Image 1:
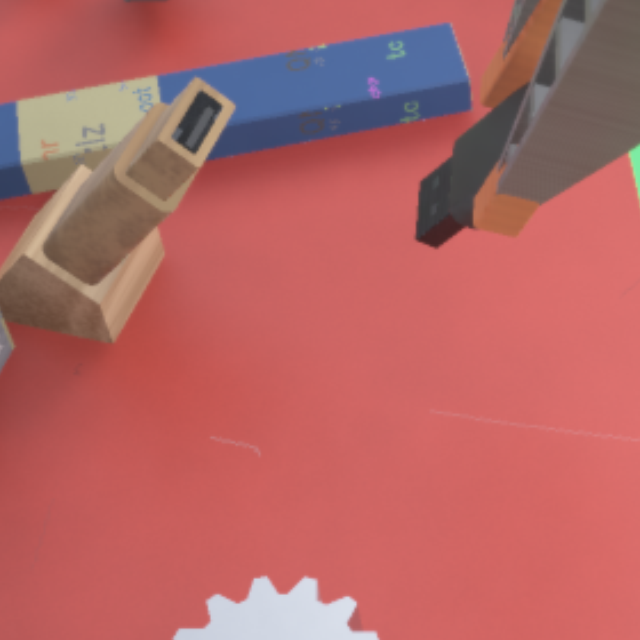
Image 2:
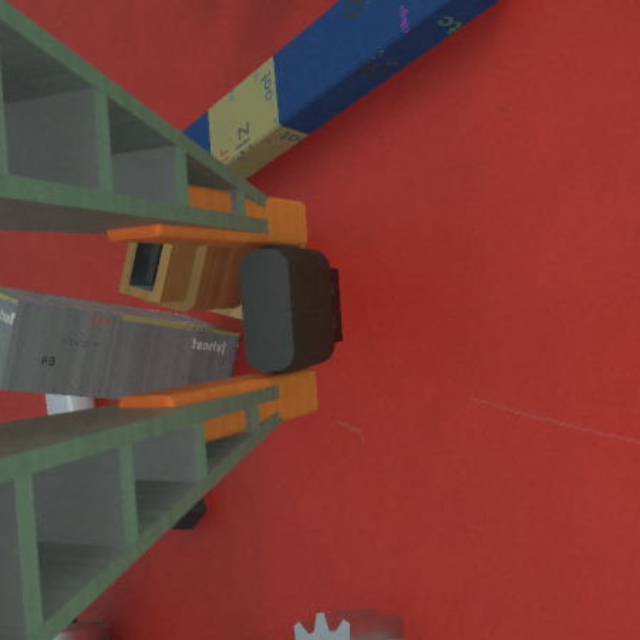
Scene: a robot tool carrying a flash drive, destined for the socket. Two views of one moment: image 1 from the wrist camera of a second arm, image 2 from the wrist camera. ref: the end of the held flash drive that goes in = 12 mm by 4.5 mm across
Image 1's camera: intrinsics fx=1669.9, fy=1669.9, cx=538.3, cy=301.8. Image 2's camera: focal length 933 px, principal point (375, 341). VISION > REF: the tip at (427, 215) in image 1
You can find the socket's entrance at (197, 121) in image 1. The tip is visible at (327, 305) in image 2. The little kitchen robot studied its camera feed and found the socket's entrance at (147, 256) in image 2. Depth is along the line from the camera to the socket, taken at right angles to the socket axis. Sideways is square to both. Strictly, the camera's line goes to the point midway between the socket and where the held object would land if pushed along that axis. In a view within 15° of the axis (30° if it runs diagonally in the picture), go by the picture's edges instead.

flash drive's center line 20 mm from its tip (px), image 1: (495, 162)
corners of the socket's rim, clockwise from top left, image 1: (200, 88), (224, 106), (195, 155), (170, 137)
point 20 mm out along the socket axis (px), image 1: (253, 63)
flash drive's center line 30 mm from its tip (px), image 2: (278, 309)
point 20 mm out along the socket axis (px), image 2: (99, 252)
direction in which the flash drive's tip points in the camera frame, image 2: [0.17, -0.05, 0.98]
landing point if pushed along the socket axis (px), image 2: (345, 304)
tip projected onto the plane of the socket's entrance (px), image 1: (381, 251)
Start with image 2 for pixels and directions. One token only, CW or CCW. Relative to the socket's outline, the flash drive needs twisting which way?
CW
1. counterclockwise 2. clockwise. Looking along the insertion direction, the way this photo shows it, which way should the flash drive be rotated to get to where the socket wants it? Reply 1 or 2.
2
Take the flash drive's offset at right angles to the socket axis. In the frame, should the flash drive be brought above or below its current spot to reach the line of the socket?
Above
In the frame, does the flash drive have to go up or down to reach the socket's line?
It has to go up in the frame.
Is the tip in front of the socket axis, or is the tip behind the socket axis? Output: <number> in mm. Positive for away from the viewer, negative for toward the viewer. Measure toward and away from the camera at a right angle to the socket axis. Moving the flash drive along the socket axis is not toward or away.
-38.0
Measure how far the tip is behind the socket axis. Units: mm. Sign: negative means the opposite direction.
-38.0
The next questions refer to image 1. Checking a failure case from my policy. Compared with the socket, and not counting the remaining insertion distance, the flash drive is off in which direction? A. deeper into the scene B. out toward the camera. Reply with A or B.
A
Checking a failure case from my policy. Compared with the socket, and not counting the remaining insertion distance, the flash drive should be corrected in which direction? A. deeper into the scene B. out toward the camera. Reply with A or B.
B
